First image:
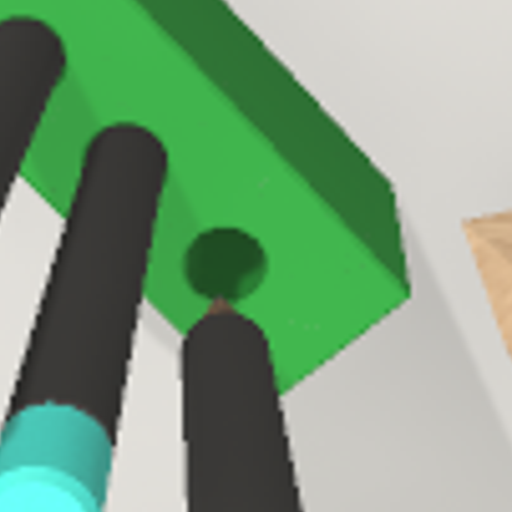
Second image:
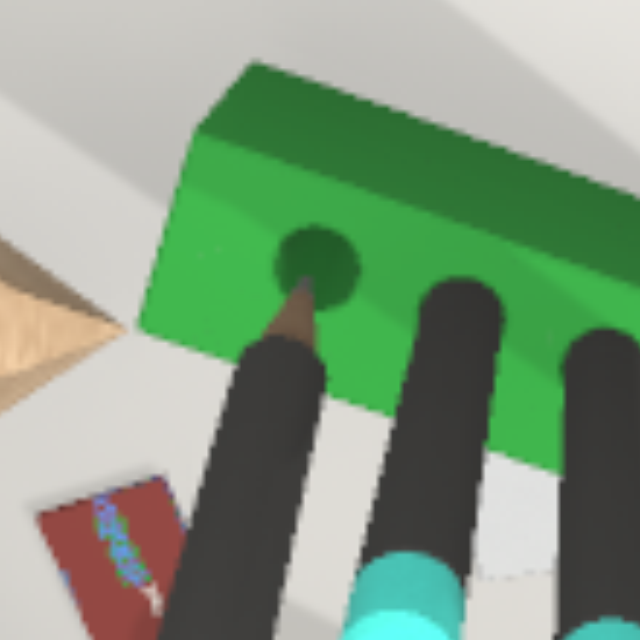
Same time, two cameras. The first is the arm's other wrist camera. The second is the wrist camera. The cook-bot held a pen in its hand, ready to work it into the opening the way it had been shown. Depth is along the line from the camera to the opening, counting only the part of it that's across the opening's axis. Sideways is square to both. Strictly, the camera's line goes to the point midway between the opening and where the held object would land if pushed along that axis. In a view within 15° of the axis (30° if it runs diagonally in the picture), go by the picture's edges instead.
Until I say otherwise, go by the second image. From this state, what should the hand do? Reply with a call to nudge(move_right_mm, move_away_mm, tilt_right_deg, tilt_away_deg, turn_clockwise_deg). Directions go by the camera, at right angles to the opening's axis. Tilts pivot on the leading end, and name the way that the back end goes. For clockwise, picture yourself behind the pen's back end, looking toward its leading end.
nudge(0.6, 1.3, -4, -8, 0)
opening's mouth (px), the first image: (225, 266)
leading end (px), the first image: (218, 299)
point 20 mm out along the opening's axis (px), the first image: (220, 329)
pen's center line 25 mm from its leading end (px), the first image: (225, 357)
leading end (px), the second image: (306, 279)
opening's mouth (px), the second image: (316, 270)
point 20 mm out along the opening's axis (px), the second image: (293, 322)
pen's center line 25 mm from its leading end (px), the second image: (279, 381)
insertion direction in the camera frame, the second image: [-0.06, -0.41, 0.91]
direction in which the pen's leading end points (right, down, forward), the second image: [-0.06, -0.56, 0.83]
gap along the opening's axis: 8.1 mm
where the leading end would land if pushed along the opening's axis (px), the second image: (315, 259)
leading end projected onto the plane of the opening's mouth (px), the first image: (220, 274)
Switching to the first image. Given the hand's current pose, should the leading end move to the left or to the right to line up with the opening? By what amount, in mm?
right, 0.6 mm
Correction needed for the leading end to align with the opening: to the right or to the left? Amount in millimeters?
right, 0.6 mm
